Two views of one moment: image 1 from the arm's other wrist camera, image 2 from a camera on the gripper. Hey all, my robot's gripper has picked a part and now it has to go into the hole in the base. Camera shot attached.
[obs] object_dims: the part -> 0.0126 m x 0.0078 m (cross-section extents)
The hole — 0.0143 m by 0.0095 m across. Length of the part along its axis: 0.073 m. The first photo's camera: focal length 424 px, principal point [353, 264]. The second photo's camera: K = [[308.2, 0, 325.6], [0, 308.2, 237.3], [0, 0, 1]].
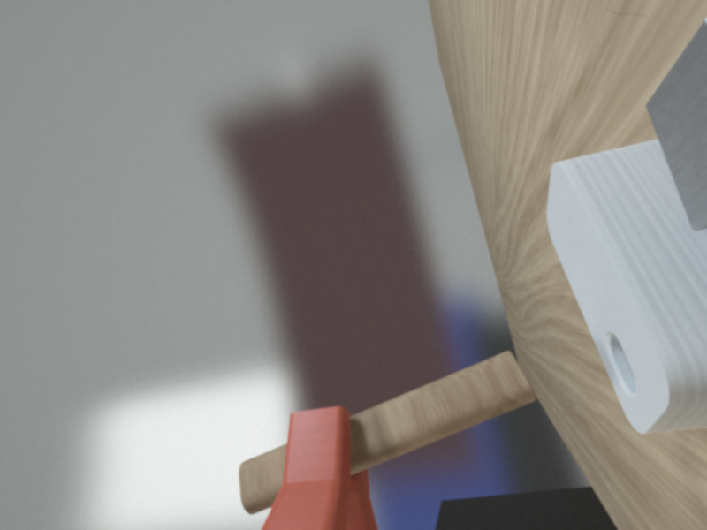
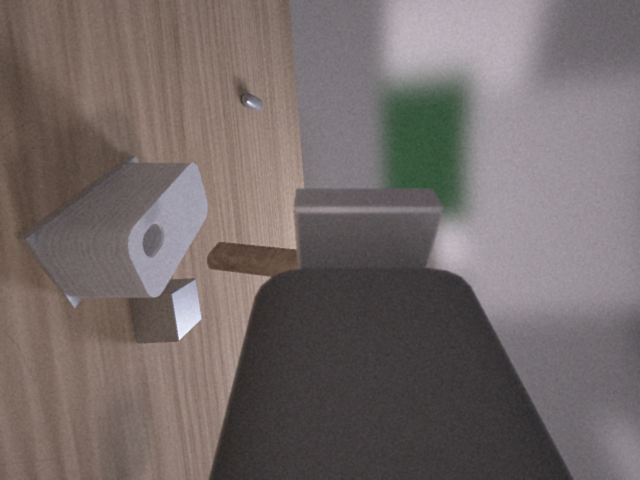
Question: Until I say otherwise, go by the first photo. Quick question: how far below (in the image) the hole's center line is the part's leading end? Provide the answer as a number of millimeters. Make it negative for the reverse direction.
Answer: -0.4

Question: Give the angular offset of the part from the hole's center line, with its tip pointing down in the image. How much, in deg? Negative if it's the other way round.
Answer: -14

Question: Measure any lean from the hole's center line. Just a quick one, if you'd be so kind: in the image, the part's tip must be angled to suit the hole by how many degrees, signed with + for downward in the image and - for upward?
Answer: +14°

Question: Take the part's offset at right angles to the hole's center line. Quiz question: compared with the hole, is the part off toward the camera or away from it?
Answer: Toward it

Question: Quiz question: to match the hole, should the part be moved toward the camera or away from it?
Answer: Away from it

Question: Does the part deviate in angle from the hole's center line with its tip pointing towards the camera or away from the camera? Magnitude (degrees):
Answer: 1 deg away
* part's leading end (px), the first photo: [522, 374]
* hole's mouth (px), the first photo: [619, 363]
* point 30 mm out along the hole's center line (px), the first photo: [489, 380]
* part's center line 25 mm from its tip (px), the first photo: [423, 415]
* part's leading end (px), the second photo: [215, 255]
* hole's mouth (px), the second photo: [154, 239]
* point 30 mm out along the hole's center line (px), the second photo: [232, 239]
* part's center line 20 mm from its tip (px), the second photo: [262, 260]
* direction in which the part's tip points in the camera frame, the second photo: [-0.97, -0.09, 0.23]
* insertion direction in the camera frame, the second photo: [-1.00, 0.00, 0.00]
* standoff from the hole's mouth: 22.9 mm
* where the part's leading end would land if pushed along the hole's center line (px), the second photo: [157, 255]
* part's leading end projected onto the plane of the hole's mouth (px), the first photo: [629, 360]

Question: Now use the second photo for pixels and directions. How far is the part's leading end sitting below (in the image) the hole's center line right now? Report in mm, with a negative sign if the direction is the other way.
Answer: +6.1

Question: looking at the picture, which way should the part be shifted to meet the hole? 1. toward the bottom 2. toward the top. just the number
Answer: 2
